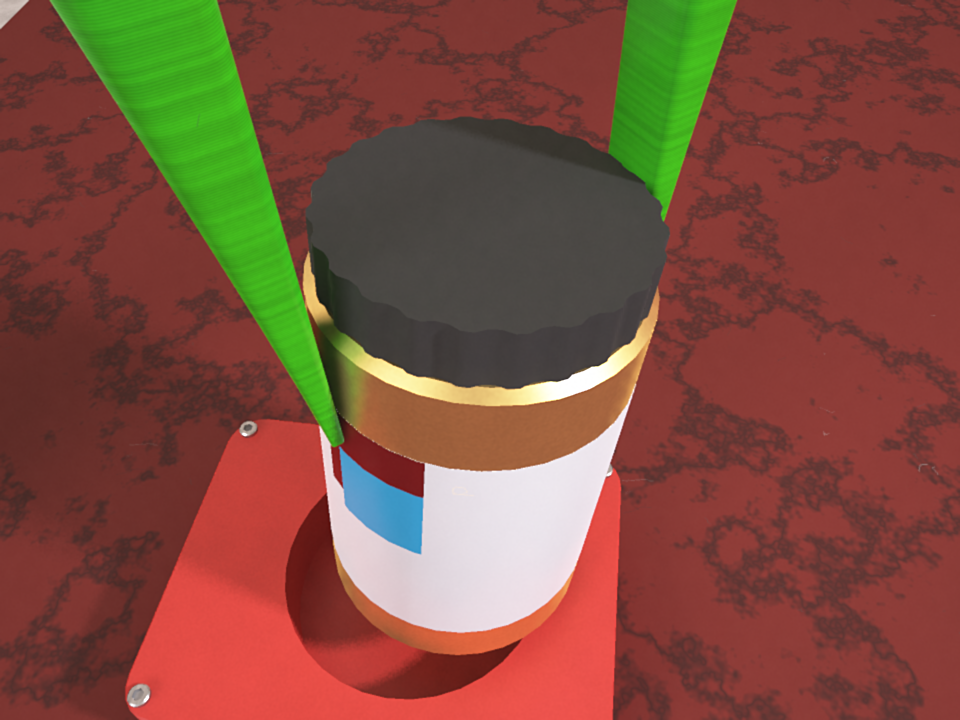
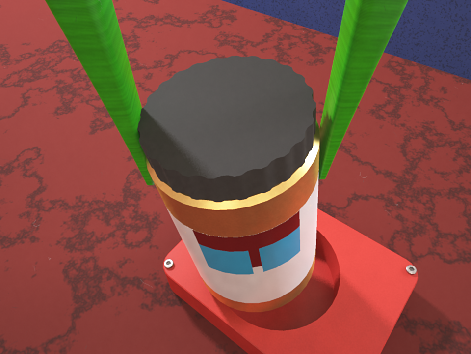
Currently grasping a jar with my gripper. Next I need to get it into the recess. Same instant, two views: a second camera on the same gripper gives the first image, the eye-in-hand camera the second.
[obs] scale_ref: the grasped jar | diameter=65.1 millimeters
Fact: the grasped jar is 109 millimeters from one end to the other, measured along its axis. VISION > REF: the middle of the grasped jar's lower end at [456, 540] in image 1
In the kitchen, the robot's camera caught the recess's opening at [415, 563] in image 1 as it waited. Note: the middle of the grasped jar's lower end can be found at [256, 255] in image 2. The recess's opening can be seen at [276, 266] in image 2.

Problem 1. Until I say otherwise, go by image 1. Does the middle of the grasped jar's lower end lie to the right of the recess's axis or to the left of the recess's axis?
right

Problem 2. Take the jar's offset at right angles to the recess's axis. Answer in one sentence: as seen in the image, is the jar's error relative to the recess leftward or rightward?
Its error is rightward.

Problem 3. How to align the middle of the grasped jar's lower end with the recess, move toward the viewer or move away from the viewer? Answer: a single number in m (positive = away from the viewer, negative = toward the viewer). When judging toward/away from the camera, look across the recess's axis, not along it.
-0.001

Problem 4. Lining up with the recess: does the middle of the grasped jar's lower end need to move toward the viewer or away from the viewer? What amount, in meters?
0.001 m toward

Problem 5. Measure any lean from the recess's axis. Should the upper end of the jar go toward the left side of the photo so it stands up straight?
Yes

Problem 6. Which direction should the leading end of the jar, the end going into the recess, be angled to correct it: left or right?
right

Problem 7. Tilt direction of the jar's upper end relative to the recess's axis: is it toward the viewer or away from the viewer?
away

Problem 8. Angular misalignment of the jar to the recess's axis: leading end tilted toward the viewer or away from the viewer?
toward
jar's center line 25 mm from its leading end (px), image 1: [461, 487]
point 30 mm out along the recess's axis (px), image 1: [404, 510]
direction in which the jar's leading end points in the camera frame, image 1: [-0.08, 0.69, 0.72]
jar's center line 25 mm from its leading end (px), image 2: [251, 233]
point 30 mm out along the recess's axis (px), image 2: [280, 239]
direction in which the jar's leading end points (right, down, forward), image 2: [0.14, 0.63, 0.77]
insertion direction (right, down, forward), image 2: [0.02, 0.64, 0.77]
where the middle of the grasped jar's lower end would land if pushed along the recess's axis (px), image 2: [256, 261]
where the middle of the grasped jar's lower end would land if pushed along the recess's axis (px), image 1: [457, 552]
